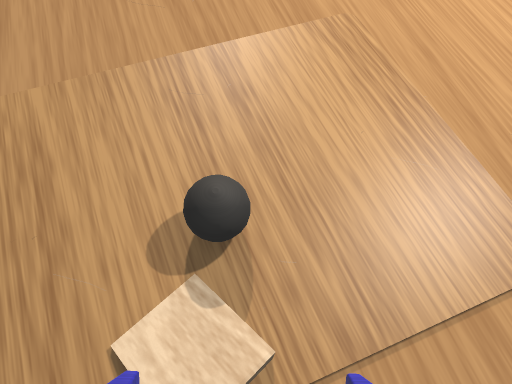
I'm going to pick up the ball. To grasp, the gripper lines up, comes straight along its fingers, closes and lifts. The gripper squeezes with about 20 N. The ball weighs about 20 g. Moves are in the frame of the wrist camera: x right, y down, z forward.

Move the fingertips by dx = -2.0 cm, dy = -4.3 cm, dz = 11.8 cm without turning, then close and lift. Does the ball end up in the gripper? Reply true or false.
true

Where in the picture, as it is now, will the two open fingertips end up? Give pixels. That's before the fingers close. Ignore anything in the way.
(162, 214) and (267, 217)
